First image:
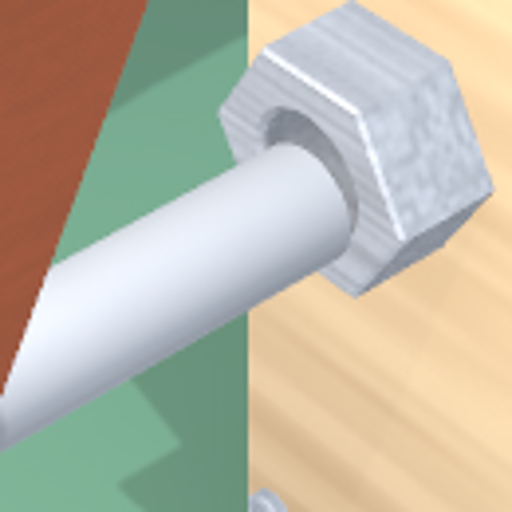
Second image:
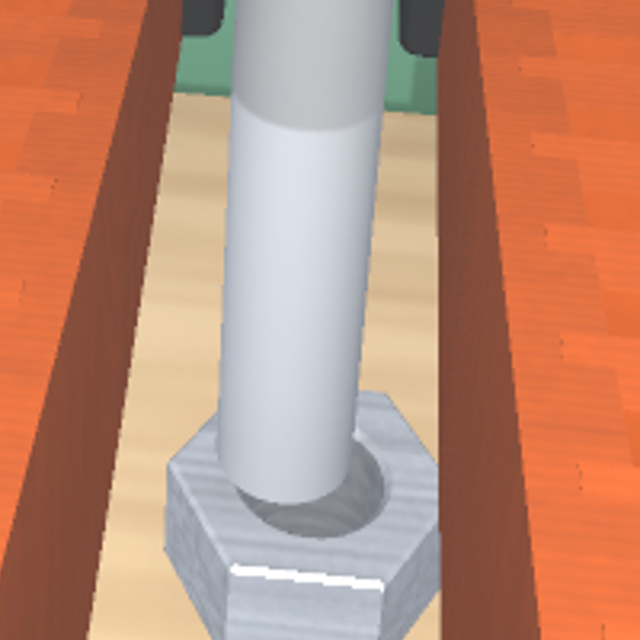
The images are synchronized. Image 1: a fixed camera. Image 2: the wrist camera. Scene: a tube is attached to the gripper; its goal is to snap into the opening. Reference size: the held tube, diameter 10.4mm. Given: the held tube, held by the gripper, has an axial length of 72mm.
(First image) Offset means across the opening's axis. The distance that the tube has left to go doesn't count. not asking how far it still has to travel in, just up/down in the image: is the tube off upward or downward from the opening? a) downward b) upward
a

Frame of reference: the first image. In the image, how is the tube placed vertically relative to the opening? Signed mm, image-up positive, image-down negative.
-1.8 mm

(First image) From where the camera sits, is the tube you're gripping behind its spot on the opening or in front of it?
In front
